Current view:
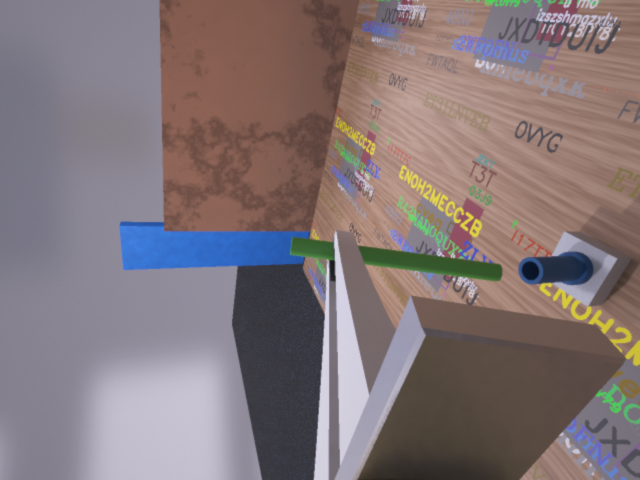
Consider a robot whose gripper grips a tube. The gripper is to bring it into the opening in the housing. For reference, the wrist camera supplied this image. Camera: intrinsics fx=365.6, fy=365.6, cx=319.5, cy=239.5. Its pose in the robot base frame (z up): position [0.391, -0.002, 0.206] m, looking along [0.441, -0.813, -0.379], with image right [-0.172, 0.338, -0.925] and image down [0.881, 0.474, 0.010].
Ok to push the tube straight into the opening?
No. Tilt the tube's rear end 11° down in the image and 19° closer to the camera, pivoting on its tip. Then push it straight in.

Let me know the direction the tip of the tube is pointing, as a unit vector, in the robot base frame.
[-0.04, 0.36, -0.93]

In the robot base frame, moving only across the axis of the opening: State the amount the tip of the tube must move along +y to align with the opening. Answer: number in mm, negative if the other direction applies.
0.0

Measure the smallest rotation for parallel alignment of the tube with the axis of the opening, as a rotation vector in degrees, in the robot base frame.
[-21, -2, 0]

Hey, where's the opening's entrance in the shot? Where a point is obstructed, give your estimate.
(530, 270)

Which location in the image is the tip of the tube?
(497, 272)

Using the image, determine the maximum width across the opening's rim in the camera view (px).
20 px

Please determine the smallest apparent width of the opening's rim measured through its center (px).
17 px

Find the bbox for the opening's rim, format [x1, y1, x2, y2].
[521, 261, 539, 280]

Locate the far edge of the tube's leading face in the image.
(492, 273)

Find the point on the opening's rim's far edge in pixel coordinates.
(521, 271)

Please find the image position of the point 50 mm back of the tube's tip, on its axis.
(391, 258)

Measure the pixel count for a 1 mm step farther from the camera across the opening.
1.9

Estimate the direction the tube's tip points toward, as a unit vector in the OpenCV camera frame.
[0.99, 0.13, 0.04]

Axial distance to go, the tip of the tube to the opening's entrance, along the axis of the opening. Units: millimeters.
21.3 mm

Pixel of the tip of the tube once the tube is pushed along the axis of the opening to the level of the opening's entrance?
(530, 270)

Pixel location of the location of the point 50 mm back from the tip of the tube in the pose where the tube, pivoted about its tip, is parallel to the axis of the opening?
(407, 278)
